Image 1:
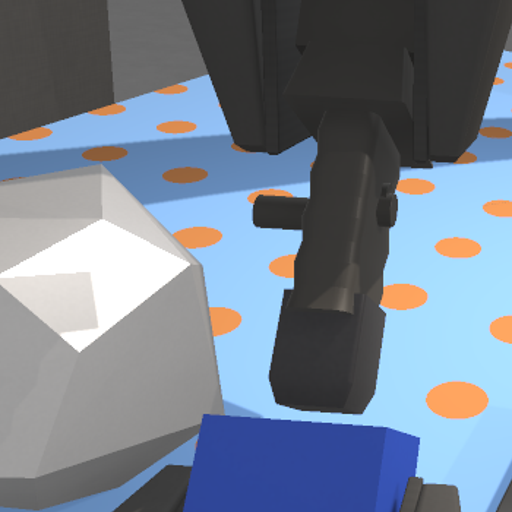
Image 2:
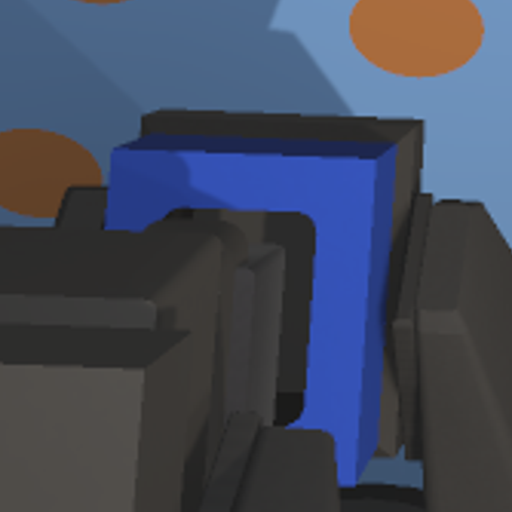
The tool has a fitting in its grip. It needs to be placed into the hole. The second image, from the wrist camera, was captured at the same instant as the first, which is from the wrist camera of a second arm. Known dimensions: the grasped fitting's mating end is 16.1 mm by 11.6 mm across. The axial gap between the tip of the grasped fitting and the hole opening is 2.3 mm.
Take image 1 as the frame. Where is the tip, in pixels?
(320, 409)

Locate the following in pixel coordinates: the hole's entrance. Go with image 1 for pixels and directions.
(322, 427)

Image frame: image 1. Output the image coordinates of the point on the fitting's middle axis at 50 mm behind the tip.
(371, 88)

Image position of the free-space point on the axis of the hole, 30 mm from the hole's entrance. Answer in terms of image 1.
(355, 223)

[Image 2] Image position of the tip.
(220, 331)

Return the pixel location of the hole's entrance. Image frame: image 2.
(232, 316)

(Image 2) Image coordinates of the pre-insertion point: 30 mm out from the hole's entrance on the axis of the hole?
(139, 397)

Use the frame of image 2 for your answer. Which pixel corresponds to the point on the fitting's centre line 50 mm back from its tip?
(27, 498)

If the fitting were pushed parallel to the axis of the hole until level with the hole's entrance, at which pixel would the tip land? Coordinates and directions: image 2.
(226, 325)

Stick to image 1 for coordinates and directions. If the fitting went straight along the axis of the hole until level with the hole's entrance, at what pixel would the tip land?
(317, 426)

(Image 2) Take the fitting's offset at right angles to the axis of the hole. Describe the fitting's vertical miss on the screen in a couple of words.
Too far down

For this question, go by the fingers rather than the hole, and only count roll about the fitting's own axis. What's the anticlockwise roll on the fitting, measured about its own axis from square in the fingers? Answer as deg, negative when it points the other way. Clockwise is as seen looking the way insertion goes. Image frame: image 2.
2.5

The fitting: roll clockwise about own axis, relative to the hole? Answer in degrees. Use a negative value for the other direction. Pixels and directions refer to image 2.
0.0

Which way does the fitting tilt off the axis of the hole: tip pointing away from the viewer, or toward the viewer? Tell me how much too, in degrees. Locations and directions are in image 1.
Toward, 0.1°

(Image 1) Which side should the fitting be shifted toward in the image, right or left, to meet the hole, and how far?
Right, 0.7 mm

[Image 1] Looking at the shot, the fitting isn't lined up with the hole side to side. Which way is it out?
Left
